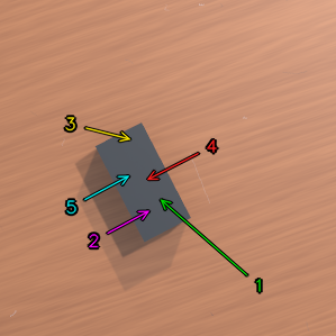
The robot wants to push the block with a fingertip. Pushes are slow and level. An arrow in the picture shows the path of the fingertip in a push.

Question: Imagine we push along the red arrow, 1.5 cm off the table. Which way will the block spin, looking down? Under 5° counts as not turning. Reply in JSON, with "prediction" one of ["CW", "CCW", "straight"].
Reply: {"prediction": "straight"}

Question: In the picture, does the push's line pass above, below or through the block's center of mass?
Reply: Through it

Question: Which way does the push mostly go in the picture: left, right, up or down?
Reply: left

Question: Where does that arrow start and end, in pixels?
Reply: From (198, 153) to (148, 179)
